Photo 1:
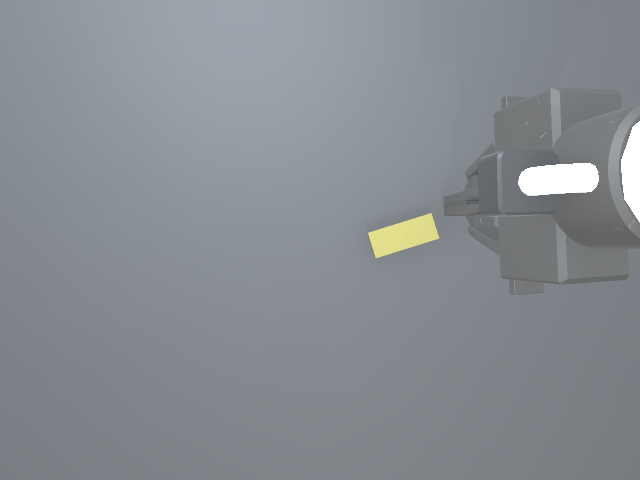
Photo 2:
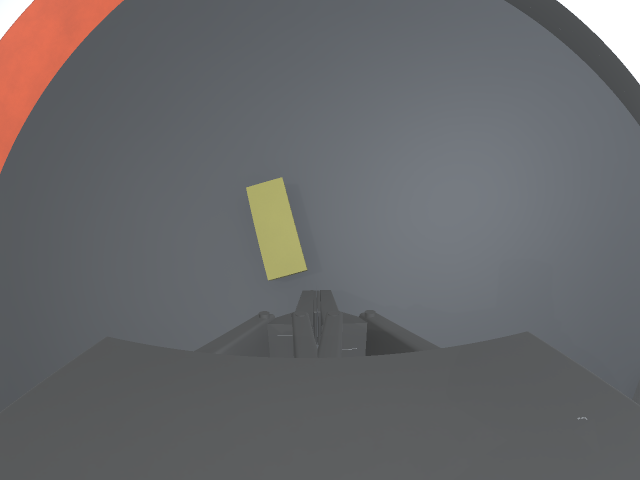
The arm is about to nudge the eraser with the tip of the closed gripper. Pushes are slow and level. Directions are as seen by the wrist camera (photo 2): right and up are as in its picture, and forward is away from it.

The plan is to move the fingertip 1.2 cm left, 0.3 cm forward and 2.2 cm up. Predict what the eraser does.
It slides along with almost no turn.

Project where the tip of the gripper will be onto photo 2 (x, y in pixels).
(295, 265)

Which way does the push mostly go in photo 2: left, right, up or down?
up
